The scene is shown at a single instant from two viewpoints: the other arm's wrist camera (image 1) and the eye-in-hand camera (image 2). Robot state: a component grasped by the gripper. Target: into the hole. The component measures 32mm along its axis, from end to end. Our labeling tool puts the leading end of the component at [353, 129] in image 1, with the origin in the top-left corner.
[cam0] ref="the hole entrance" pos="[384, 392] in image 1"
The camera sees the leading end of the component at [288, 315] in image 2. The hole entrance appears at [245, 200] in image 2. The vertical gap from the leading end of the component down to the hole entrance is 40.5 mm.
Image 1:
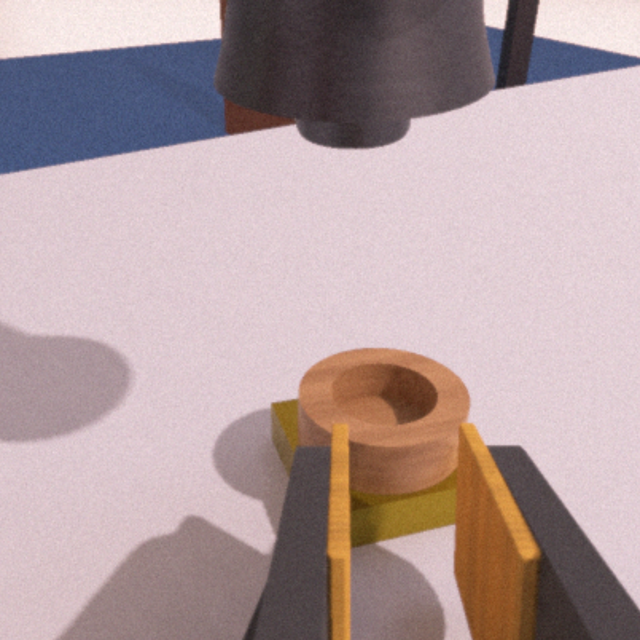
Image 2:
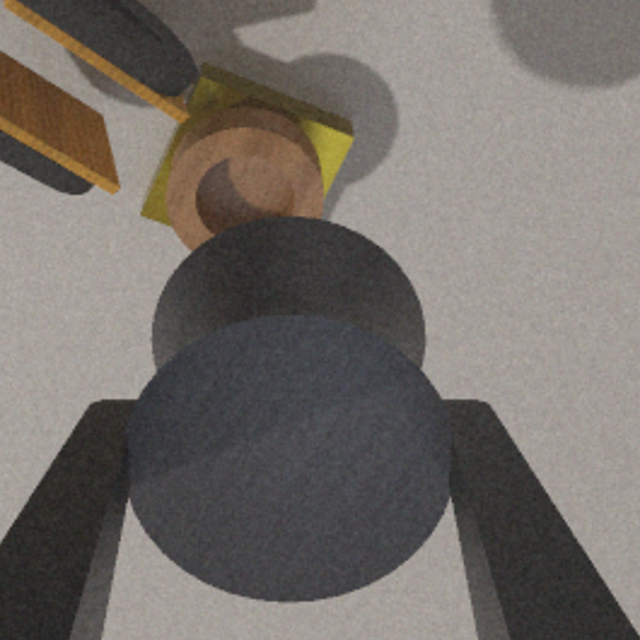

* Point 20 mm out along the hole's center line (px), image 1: [393, 279]
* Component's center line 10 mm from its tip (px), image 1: [353, 49]
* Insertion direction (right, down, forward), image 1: [-0.03, 0.83, 0.56]
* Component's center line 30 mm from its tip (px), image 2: [289, 455]
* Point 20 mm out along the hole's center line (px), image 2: [243, 259]
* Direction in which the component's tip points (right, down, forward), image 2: [0.00, -0.26, 0.97]
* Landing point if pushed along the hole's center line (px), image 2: [283, 183]
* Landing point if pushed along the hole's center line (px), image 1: [341, 381]
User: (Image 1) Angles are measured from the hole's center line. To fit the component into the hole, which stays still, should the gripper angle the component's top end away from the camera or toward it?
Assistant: Angle the top end 3.8 degrees away from the camera.
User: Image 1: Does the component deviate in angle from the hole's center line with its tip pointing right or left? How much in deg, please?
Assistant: Right, 2.0°
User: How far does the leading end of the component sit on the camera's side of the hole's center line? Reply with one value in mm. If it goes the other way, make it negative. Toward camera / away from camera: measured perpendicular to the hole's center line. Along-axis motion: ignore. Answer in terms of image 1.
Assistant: -2.2
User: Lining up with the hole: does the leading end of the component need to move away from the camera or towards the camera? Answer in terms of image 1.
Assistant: Towards
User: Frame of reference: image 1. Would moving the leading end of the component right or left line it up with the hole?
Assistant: Right
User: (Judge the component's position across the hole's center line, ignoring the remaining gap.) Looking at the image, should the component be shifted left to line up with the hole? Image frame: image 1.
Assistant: No
